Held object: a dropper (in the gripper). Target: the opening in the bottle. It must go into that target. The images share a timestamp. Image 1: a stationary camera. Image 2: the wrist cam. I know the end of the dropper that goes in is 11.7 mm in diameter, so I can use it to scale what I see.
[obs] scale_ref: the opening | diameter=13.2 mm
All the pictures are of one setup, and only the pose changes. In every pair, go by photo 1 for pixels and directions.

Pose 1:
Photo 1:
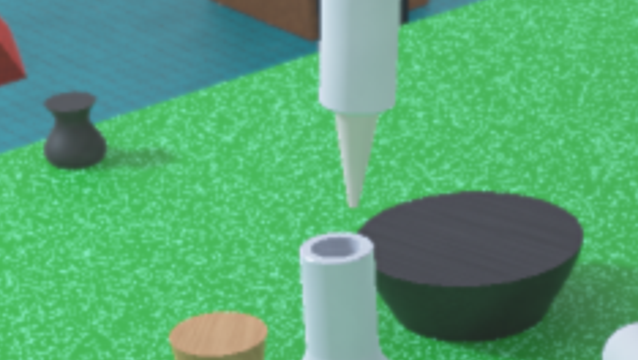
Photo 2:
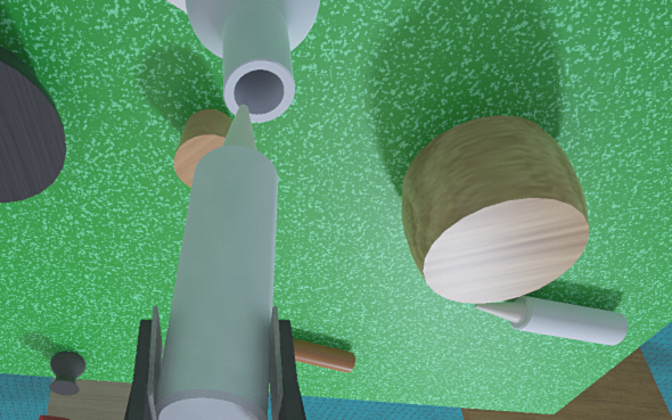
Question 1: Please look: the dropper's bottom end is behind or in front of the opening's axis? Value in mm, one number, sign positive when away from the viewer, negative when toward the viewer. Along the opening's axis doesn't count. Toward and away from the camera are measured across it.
1.2
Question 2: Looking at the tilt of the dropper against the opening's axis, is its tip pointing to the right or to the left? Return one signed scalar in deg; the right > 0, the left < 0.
-5
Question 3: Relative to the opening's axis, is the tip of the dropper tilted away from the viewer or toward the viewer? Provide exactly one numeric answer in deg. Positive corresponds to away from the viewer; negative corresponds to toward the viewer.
-2
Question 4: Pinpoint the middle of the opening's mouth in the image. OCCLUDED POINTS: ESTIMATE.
(336, 247)
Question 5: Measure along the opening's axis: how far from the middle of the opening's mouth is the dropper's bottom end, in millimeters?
10.4 mm

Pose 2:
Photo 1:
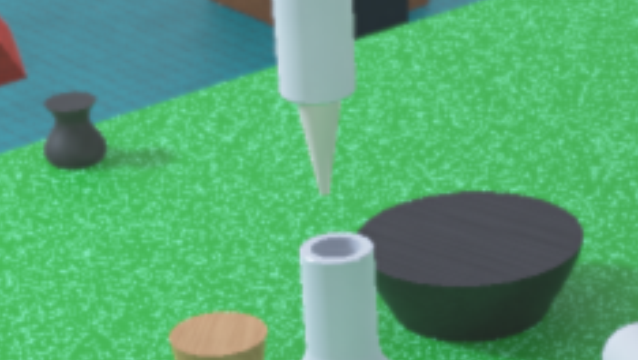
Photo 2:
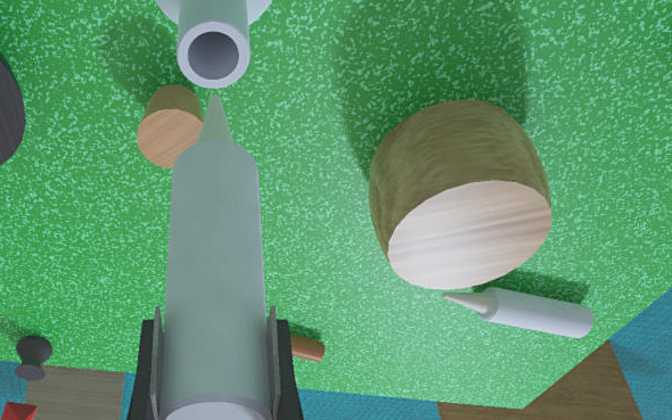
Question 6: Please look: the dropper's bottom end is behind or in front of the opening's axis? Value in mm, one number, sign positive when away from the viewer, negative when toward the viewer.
1.3
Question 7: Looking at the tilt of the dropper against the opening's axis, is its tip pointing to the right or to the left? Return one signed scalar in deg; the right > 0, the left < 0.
0
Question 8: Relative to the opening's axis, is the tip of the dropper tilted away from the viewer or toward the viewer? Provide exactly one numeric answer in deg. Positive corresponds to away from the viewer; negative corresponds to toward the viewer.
0
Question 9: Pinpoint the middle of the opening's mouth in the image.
(336, 247)
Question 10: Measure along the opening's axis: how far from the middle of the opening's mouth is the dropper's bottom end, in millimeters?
14.3 mm

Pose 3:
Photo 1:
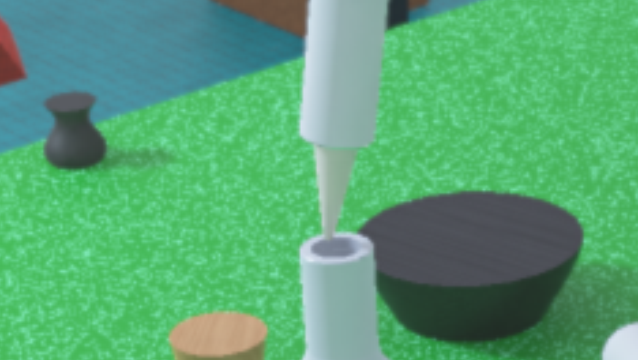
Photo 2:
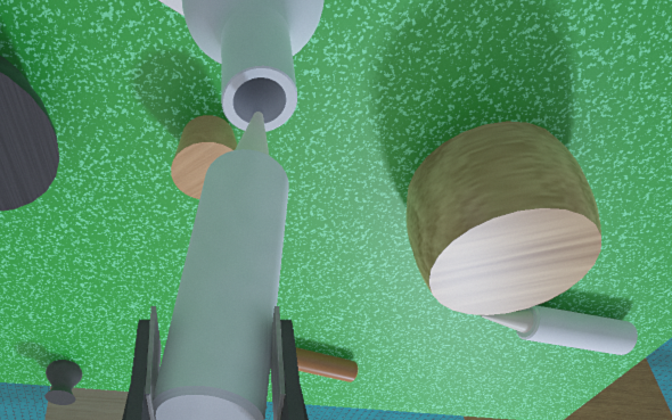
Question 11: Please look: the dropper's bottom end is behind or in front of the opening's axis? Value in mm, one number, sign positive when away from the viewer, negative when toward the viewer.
2.3
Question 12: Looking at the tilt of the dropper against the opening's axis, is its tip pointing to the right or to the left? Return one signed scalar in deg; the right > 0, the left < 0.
-8
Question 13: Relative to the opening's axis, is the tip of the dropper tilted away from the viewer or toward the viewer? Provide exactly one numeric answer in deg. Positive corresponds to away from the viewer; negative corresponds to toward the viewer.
-3
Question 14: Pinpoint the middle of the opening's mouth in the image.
(336, 247)
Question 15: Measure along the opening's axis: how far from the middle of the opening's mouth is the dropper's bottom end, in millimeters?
1.4 mm

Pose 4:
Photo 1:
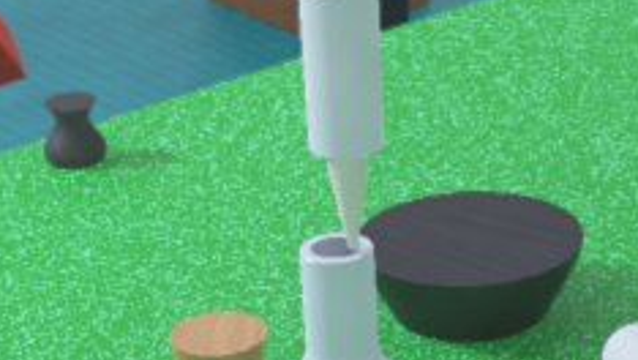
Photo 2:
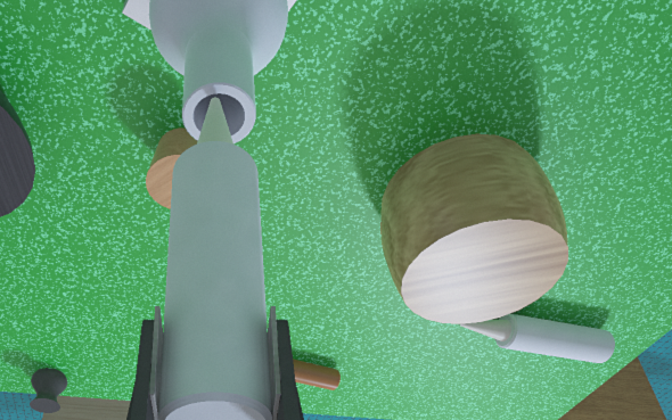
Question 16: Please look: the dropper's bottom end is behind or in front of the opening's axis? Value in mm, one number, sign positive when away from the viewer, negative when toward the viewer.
-2.9
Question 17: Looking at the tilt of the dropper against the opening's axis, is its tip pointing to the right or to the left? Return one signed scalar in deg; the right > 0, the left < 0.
0
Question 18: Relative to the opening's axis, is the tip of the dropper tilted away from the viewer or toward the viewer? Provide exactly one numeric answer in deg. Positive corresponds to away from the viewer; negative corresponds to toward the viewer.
0
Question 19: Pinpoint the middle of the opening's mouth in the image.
(336, 247)
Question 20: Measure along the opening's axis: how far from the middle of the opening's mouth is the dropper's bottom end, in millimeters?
1.1 mm

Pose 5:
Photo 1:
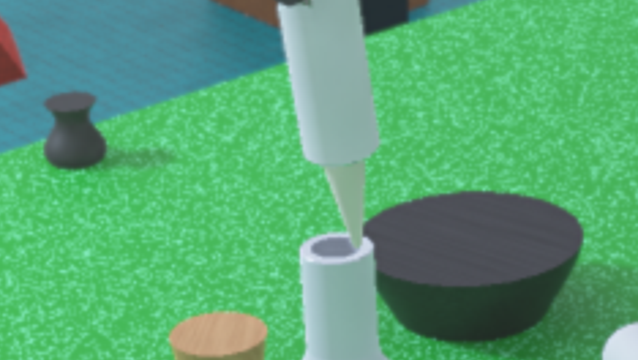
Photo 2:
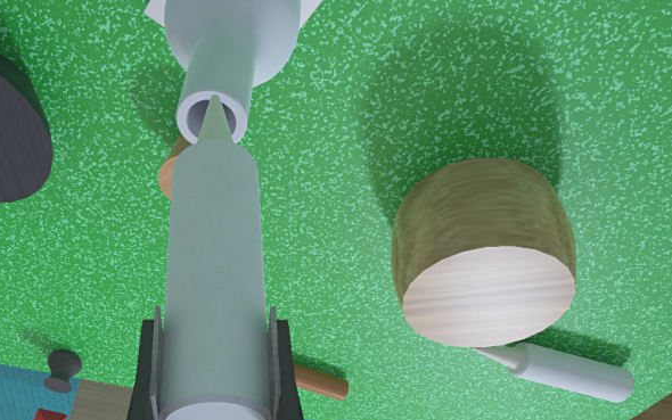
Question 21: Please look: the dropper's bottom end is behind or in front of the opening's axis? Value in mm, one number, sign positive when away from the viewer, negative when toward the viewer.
-7.7
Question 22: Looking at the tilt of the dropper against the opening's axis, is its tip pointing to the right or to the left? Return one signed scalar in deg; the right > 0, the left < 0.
5
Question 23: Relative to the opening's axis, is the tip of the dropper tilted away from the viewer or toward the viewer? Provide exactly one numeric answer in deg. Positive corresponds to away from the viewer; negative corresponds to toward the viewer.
5
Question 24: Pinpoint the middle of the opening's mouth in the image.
(336, 247)
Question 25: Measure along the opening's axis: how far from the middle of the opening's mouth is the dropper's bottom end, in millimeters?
3.6 mm
